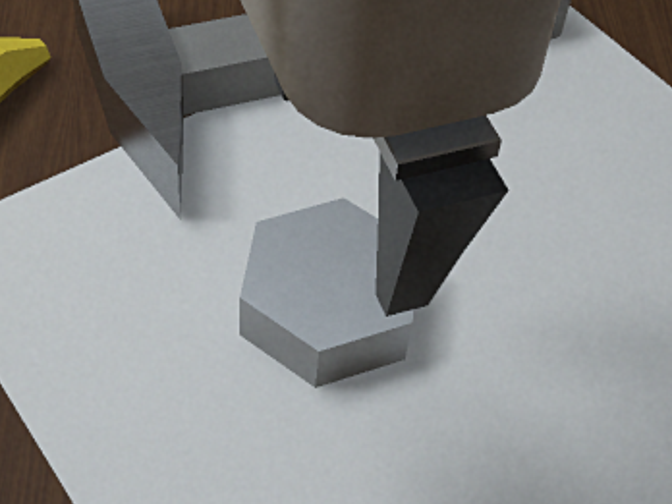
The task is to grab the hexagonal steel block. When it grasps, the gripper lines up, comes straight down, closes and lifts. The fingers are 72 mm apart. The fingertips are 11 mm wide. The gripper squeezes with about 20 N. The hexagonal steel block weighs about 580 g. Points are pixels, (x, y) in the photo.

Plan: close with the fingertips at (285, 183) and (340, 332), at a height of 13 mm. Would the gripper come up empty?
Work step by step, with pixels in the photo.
Way in: a finger hits the hexagonal steel block at (330, 319).
Answer: Yes.
